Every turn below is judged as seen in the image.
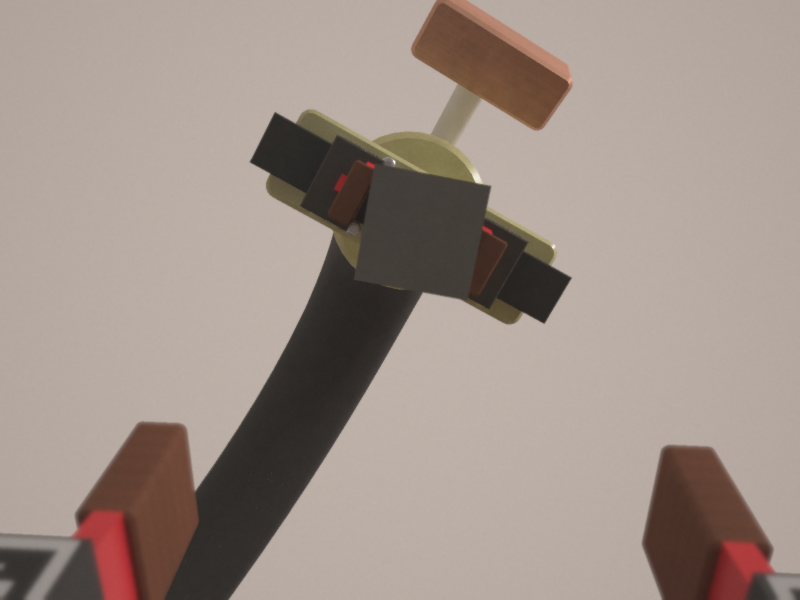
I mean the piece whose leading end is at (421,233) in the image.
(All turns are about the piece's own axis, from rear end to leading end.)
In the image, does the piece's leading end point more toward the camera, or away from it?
toward

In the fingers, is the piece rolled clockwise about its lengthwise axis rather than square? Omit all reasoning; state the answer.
no

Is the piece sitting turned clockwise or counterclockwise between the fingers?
counterclockwise
